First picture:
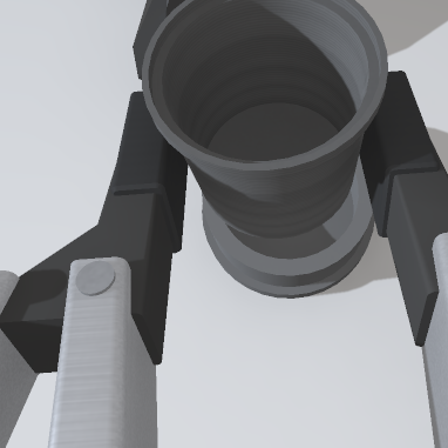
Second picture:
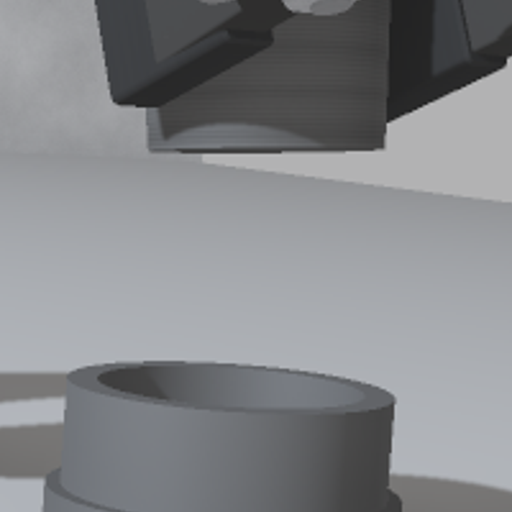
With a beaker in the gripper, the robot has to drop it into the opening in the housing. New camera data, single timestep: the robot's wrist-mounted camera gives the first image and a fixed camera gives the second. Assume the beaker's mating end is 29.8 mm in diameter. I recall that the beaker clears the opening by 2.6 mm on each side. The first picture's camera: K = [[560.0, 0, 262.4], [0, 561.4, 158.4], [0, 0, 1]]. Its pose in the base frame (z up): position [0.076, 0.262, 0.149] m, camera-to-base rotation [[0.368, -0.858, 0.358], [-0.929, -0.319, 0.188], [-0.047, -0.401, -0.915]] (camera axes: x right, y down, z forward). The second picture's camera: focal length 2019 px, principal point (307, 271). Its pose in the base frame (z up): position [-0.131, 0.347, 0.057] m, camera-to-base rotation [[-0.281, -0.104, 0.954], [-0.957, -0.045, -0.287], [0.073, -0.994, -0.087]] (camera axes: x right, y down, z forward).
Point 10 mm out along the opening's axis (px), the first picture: (287, 174)
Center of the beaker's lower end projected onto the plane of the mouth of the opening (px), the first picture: (279, 215)
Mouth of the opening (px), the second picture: (231, 385)
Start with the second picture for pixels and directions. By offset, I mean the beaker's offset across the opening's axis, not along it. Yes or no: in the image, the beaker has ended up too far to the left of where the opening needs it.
No
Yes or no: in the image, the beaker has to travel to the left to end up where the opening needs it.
Yes
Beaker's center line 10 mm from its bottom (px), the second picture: (265, 70)
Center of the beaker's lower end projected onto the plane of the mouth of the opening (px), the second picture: (249, 394)
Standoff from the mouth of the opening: 31 mm
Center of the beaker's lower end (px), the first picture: (276, 165)
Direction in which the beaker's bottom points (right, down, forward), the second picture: [0.01, 1.00, 0.04]
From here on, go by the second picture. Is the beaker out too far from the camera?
No
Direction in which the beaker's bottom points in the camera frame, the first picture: [0.08, 0.48, 0.87]
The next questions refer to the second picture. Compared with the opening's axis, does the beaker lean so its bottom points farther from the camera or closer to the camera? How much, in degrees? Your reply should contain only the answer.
3° closer
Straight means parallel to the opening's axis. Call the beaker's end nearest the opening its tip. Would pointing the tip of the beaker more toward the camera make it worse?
Yes
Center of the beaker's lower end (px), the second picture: (266, 150)
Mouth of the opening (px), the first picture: (287, 189)
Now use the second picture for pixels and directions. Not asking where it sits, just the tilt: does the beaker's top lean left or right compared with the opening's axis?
Left
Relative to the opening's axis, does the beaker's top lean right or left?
Left
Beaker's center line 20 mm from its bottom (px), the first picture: (268, 107)
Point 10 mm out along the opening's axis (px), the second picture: (236, 309)
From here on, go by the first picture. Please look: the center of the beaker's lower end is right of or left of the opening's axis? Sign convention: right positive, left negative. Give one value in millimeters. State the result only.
-2
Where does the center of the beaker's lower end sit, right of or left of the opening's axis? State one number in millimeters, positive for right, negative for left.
-2
